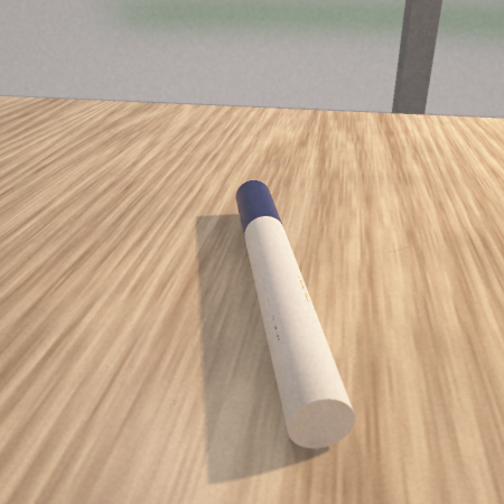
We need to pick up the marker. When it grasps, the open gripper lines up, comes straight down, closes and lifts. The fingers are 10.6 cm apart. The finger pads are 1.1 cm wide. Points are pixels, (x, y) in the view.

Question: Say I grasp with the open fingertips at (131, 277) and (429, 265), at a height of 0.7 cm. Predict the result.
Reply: It's held firmly, and lifts cleanly.
